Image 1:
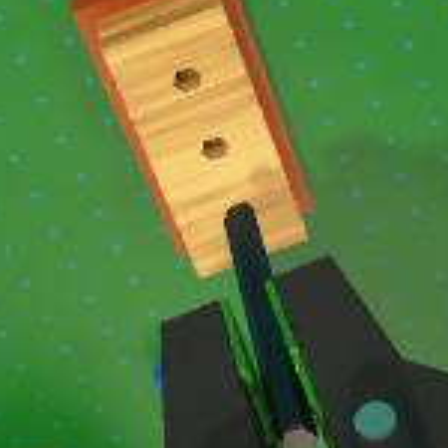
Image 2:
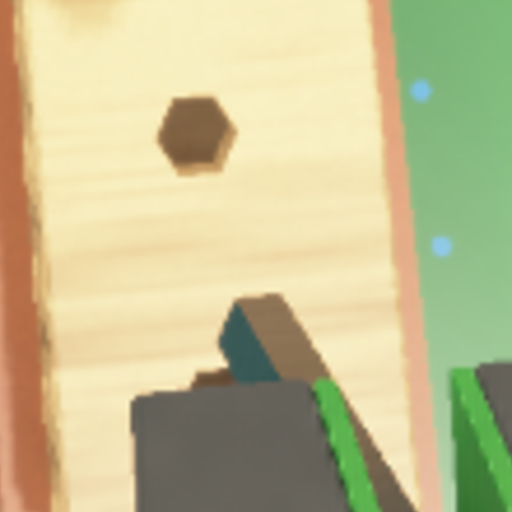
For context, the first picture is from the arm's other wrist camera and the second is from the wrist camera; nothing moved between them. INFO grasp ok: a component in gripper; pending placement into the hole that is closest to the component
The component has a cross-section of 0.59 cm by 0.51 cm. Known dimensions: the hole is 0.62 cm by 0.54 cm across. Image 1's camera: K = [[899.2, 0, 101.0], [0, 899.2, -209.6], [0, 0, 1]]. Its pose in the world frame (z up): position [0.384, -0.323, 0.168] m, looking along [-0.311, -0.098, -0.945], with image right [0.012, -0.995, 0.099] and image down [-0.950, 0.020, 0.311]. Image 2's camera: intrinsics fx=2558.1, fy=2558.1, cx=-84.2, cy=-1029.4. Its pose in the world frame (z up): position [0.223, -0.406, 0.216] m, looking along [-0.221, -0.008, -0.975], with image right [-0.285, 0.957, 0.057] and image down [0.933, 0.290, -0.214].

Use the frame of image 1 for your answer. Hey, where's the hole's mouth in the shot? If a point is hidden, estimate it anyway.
[215, 148]
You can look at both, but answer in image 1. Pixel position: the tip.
[238, 216]
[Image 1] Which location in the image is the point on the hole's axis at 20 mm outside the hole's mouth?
[238, 222]
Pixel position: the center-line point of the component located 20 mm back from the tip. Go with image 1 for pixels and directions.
[262, 305]
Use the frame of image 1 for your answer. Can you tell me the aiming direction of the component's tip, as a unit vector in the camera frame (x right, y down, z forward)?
[-0.04, -0.24, 0.97]
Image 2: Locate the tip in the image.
[259, 335]
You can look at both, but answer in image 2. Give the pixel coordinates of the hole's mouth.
[196, 135]
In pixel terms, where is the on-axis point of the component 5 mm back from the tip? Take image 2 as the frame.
[278, 368]
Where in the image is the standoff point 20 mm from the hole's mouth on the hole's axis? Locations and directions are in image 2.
[246, 206]
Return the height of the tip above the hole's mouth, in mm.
25 mm
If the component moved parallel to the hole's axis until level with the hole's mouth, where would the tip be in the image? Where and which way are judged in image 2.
[195, 230]
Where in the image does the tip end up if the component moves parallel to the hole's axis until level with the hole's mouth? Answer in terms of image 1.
[209, 124]
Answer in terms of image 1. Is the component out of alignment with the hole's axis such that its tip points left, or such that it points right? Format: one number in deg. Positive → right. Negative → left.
2
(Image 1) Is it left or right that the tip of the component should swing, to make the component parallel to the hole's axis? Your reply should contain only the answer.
left
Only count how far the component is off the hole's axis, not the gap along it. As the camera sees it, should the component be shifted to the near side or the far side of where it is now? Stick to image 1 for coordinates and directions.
the far side
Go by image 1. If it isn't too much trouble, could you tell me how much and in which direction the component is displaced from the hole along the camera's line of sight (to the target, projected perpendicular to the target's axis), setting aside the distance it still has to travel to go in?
6 mm toward the camera
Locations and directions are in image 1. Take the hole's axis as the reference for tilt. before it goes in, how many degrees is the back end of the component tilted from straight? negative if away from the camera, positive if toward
+5°
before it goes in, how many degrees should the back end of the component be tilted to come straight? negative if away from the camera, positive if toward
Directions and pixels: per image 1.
-5°
